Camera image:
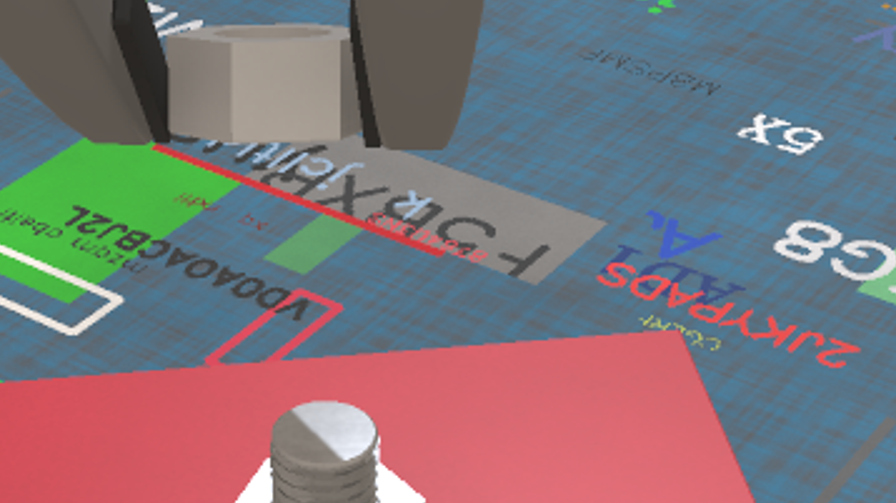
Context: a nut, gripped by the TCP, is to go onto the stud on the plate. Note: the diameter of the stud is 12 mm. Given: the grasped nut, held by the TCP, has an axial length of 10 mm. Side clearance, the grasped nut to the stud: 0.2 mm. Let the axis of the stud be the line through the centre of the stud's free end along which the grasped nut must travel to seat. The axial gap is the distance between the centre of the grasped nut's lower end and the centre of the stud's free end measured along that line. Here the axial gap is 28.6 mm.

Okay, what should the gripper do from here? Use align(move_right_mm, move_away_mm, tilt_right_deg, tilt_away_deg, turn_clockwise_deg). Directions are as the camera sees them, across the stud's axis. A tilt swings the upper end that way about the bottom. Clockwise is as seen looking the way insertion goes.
align(4.7, -15.2, -1, -22, 0)
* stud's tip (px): (324, 431)
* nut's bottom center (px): (273, 130)
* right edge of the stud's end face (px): (378, 430)
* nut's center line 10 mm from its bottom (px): (272, 34)
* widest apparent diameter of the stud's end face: 107 px
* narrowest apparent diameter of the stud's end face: 66 px
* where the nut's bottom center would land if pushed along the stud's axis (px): (279, 349)
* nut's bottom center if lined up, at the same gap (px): (320, 205)
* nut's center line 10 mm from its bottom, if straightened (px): (270, 45)
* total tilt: 22°
